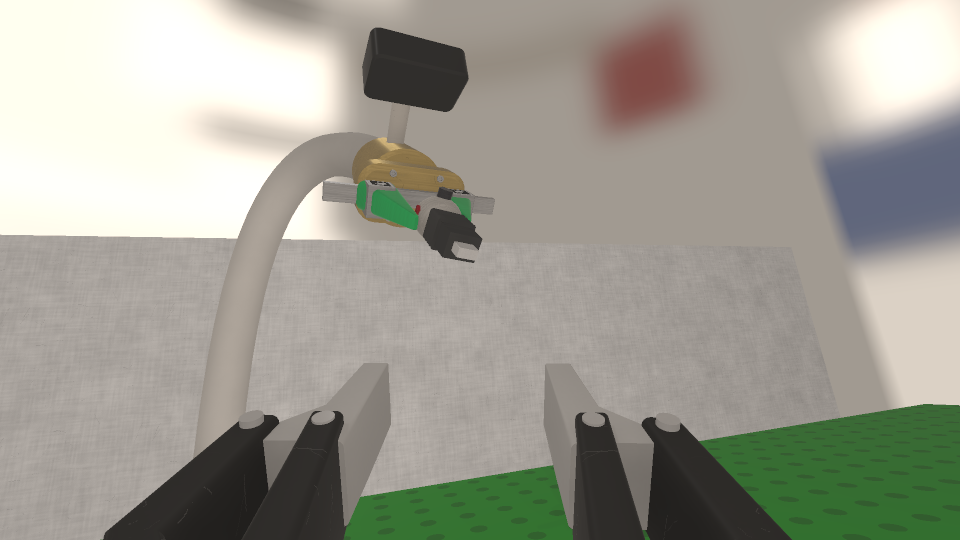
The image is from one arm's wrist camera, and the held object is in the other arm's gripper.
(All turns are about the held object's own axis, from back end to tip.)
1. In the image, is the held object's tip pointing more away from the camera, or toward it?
Toward
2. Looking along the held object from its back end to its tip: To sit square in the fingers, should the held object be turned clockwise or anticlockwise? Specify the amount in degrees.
Clockwise, 8.1 deg
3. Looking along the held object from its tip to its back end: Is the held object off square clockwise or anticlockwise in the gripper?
Clockwise
